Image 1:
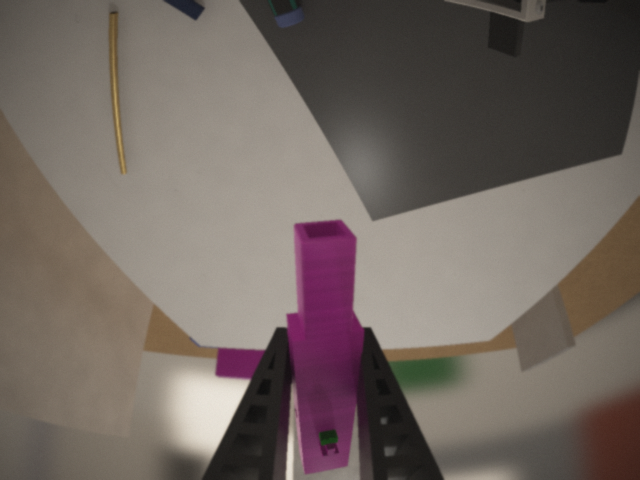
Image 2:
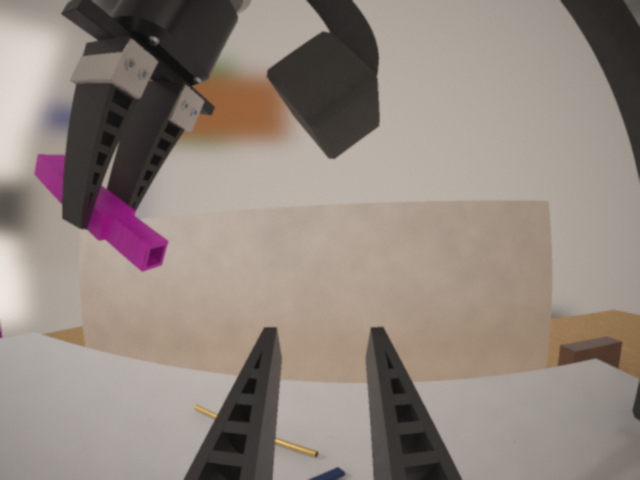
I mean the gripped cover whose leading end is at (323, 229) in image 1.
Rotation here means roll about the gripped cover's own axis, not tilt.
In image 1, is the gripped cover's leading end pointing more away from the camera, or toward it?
Toward

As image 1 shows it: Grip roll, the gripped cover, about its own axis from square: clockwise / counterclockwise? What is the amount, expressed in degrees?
Counterclockwise, 13 degrees

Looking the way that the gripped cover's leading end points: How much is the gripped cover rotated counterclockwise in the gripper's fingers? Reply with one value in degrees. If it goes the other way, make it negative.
-13

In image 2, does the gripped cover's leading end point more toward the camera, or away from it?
Toward

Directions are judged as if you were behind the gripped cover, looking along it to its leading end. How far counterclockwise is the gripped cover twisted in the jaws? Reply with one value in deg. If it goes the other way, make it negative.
-13
